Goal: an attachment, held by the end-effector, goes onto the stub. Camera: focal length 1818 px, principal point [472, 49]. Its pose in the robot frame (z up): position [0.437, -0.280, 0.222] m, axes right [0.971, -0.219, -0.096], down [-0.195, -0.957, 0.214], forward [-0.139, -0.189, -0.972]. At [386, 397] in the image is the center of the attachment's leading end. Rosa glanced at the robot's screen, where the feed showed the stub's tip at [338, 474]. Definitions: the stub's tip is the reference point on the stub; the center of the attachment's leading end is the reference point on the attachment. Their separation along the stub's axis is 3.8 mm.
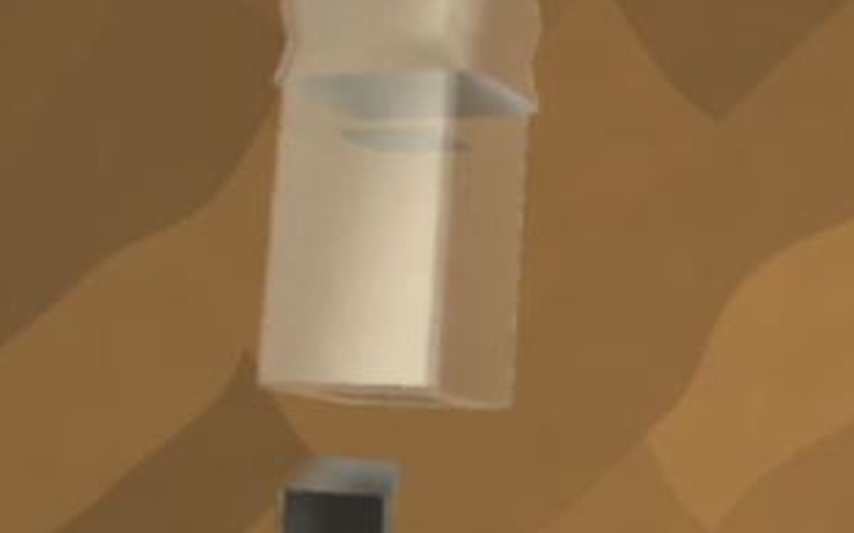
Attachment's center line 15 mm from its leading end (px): [402, 166]
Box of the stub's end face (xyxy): [275, 454, 398, 496]
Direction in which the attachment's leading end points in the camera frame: [-0.06, 0.97, -0.25]
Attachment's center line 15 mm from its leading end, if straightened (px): [400, 164]
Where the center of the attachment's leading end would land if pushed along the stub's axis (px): [382, 456]
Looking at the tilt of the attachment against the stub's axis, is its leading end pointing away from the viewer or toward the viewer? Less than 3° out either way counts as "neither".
Toward
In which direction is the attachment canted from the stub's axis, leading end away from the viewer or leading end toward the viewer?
Toward
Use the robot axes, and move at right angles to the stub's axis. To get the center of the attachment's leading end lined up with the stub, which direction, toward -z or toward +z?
+z
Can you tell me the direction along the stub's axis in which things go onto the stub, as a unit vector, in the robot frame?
[-0.26, -0.95, 0.15]
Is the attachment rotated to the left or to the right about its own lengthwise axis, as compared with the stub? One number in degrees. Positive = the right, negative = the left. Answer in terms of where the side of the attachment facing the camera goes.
-23
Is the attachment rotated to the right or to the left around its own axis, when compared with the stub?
Left
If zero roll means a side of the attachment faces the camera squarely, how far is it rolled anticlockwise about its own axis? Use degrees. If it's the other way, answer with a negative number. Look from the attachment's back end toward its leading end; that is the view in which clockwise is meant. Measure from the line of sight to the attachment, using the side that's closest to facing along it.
-26
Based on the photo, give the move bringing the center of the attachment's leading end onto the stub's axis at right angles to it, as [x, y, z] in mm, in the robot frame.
[-1.8, 1.2, 4.5]
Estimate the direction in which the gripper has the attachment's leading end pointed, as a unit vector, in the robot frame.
[-0.21, -0.86, 0.46]
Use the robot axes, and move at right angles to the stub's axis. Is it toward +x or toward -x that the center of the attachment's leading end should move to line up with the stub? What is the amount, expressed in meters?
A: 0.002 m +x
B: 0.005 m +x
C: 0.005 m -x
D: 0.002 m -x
D
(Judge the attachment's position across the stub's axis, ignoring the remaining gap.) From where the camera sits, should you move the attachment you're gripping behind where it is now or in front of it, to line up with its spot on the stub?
In front
